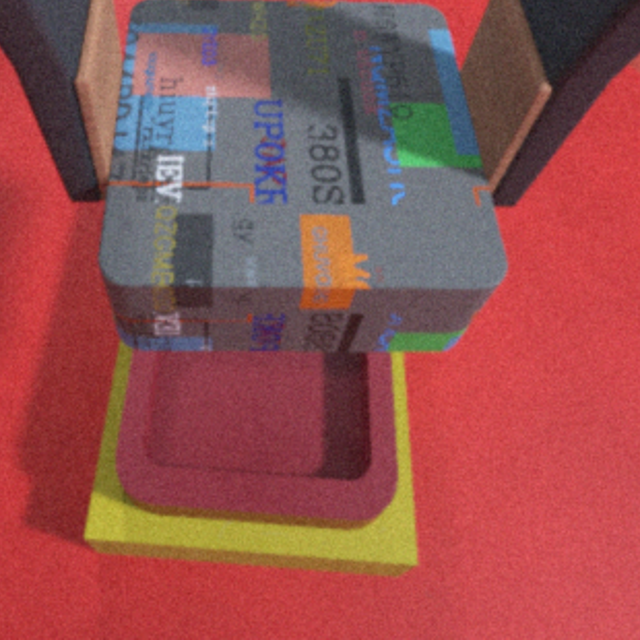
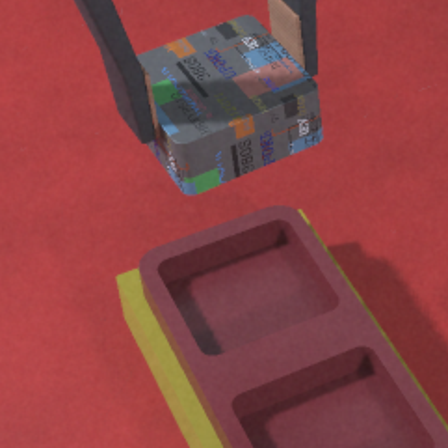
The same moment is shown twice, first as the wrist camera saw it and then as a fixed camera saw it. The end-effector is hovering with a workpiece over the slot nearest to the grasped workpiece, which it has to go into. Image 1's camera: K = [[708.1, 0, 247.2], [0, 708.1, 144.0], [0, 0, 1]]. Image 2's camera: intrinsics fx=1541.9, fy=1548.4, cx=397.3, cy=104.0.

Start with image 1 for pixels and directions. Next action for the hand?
Turn the workpiece 4 degrees clockwise, as seen from its top. Then slide it straight in.
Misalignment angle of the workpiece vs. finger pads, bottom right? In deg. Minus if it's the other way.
0
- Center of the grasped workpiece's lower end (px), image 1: [283, 202]
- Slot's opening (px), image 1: [261, 359]
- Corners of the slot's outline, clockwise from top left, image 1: [170, 256], [364, 270], [372, 482], [139, 464]
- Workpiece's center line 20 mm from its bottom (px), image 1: [294, 133]
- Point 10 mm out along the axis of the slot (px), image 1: [263, 344]
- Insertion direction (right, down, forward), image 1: [-0.03, 0.60, 0.80]
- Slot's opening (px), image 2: [247, 284]
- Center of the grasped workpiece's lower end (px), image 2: [224, 127]
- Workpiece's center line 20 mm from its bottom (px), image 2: [217, 82]
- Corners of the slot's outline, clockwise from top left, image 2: [153, 263], [284, 216], [344, 305], [205, 359]
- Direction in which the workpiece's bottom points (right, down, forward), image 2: [0.05, 0.78, 0.63]
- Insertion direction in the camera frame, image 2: [0.03, 0.78, 0.63]
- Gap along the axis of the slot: 7.81 cm
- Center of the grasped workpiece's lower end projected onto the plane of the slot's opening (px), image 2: [245, 283]
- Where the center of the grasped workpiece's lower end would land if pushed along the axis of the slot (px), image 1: [263, 362]
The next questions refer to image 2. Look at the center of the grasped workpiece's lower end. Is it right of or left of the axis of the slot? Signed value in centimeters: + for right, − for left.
-0.06
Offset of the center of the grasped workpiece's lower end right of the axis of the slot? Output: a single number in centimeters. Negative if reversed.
-0.06
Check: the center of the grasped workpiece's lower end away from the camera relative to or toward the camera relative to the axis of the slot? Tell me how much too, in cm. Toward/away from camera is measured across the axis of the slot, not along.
Away, 0.06 cm
